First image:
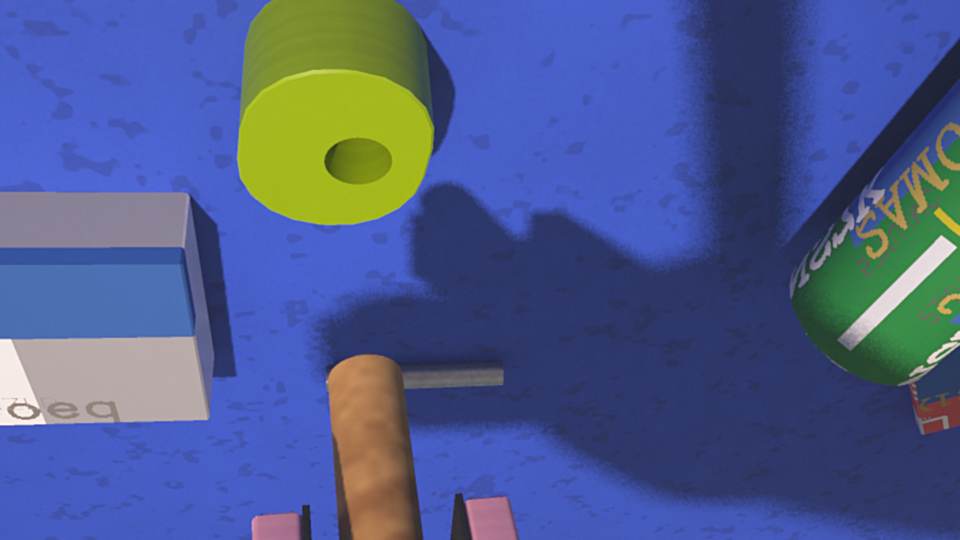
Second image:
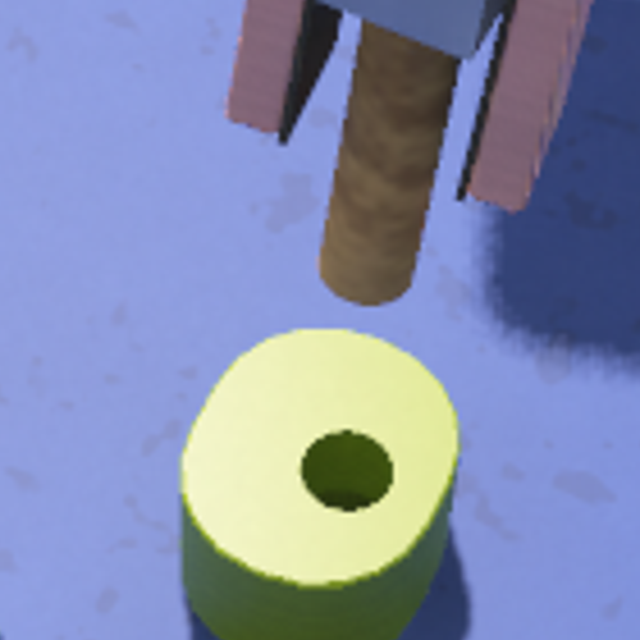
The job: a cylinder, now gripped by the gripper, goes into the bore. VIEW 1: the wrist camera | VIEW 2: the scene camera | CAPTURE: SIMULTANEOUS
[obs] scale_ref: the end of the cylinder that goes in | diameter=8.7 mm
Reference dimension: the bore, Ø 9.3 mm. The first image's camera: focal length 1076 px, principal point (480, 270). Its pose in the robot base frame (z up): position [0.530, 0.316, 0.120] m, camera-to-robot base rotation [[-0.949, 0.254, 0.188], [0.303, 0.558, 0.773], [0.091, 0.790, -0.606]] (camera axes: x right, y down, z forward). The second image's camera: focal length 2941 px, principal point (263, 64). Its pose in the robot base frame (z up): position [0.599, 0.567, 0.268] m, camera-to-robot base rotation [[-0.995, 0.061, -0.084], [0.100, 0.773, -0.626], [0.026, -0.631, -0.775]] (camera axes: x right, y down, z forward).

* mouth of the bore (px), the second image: (346, 470)
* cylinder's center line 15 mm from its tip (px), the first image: (375, 481)
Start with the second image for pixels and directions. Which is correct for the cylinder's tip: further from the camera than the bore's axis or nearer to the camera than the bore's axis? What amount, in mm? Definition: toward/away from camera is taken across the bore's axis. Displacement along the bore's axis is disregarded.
0.2 mm nearer
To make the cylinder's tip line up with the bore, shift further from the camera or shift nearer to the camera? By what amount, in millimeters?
0.2 mm further
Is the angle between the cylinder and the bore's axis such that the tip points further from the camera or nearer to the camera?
nearer
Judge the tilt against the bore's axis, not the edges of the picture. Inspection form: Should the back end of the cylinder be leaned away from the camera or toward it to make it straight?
The back end should be leaned 5° toward the camera.
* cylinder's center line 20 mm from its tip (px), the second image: (394, 125)
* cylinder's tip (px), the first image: (364, 371)
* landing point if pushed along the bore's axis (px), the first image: (358, 162)
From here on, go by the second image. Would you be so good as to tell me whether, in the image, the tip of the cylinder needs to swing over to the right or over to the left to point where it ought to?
It needs to swing 4° over to the right.
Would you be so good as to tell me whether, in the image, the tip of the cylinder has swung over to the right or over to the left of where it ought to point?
It has swung 4° over to the left.
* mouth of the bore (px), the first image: (358, 161)
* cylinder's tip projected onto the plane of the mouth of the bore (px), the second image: (346, 472)
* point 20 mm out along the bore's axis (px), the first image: (361, 277)
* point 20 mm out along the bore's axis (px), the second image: (357, 358)
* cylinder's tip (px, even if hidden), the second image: (364, 274)
